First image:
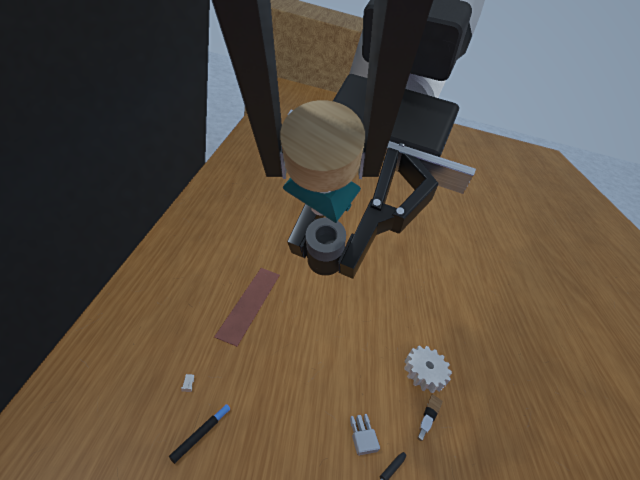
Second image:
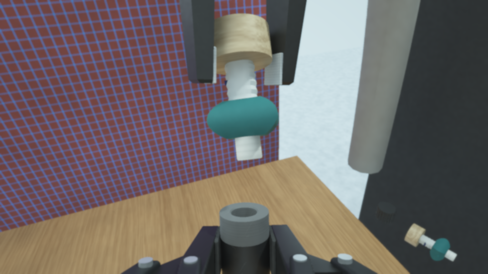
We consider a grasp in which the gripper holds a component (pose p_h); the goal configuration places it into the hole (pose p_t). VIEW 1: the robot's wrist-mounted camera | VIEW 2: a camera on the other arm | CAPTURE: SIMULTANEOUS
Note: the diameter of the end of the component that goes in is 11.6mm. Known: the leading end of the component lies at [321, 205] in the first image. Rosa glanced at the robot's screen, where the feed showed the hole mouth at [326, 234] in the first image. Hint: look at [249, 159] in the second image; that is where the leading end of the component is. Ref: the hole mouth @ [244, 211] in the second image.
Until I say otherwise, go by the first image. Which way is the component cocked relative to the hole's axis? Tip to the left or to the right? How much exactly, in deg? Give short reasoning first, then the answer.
Tip at [321, 205]
50 mm back along its center line: [322, 150]
If it were straight, that would be at [321, 133]
The difference has a component of 1.1 px to the right
At about 2.53 px/mm, that's 1.1 / 2.53 = 0.4 mm
Its rear end leans asin(0.4 / 50) = 0° that way
Final answer: 0°
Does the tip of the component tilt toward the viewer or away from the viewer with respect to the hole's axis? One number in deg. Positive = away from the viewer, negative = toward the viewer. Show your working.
If it were straight, the component would be seen about 35° from end-on
It's seen about 26° from end-on
Its rear end leans 35 - 26 = 9° toward the viewer, so its tip points away from the viewer
Final answer: 9
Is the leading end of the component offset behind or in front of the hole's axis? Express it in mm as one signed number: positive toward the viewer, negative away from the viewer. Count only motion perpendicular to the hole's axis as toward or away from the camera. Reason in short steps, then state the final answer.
The first image: tip at [321, 205], hole at [326, 234]
The second image: tip at [249, 159], hole at [244, 211]
Let g be the gap along the axis, d the offset away from the first image's camera, and s the offset to the right in the first image
s ≈ -2.7 mm
In the first image it looks 14.8 mm out along the axis: 0.51 g + 0.86 d + 0.01 s = 14.8
In the second image it looks 22.9 mm out along the axis: 0.93 g - 0.34 d - 0.15 s = 22.9
Solving: g = 25.1 mm, d = 2.4 mm
Final answer: -2.4
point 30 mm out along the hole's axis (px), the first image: [326, 203]
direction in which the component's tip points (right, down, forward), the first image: [-0.01, 0.36, 0.93]
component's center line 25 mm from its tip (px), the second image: [243, 105]
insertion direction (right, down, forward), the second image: [0.03, 0.99, 0.10]
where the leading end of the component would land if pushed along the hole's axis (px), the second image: [251, 211]
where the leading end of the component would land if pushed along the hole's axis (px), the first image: [321, 231]
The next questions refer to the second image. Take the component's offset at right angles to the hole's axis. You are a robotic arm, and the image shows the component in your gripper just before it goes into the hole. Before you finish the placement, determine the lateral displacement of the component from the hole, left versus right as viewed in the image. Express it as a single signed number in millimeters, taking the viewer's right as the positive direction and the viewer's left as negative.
+3.4 mm
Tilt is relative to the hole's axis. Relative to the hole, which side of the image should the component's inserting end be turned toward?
Left
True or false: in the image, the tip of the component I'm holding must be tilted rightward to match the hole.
False
